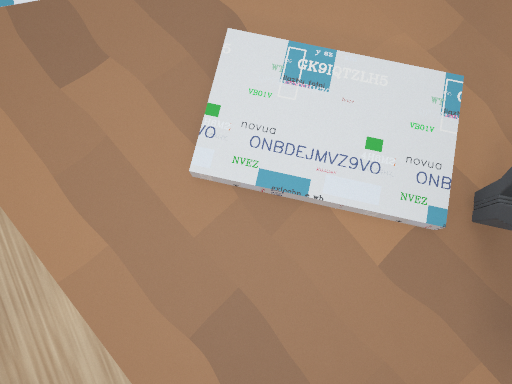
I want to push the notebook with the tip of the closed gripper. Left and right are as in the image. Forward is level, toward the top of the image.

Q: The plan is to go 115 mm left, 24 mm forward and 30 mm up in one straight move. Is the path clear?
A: No
